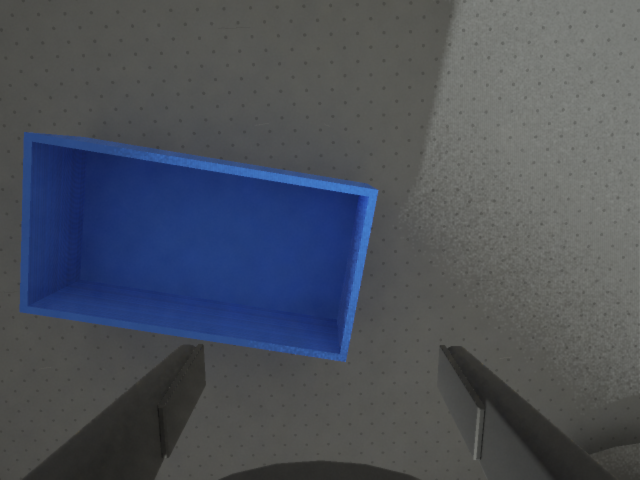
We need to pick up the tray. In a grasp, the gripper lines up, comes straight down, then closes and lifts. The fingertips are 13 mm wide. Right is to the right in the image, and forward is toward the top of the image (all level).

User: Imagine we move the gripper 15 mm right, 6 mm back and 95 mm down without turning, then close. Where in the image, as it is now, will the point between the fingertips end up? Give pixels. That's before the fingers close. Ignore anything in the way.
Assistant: [350, 287]

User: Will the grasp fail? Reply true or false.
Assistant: true

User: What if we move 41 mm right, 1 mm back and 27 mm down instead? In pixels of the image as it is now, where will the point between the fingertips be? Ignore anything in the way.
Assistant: [436, 329]

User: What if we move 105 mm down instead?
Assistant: [321, 270]

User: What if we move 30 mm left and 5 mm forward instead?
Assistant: [217, 348]

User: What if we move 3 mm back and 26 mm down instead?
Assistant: [321, 336]
